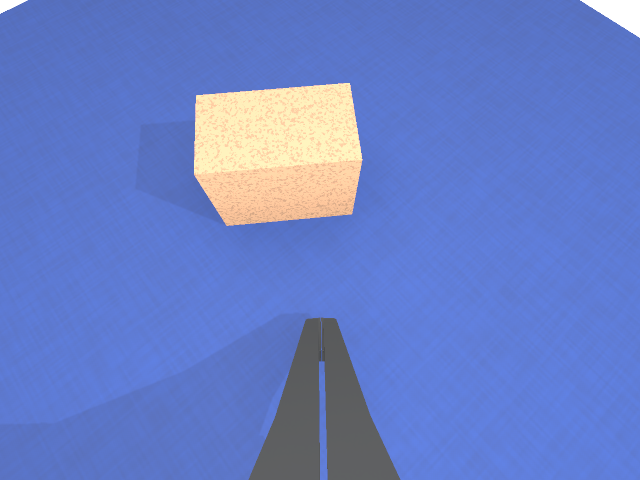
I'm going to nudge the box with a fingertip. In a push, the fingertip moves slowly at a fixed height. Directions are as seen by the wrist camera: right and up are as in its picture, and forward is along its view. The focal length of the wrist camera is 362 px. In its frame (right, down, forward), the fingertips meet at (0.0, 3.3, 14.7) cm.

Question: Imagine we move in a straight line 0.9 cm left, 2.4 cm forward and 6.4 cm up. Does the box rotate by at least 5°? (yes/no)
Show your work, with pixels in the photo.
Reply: The push goes from (321, 322) to (302, 176).
In the photo, it goes mostly up.
The center of mass is at (282, 161). Projected to the push's height, it's at (285, 176).
The push's line passes right of the center of mass.
Pushing up, right of the center of mass, turns it counterclockwise.
Answer: yes
